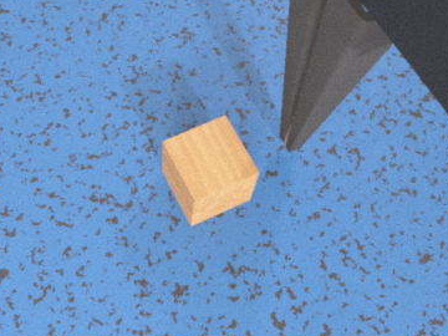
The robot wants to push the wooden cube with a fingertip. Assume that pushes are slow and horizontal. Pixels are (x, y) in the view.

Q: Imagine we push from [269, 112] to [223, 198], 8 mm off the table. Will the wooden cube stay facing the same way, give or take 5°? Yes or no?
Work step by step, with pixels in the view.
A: In the view, it goes mostly down.
The center of mass is at [207, 171]. Projected to the push's height, it's at [206, 177].
The push's line passes right of the center of mass.
Pushing down, right of the center of mass, turns it clockwise.
Answer: No
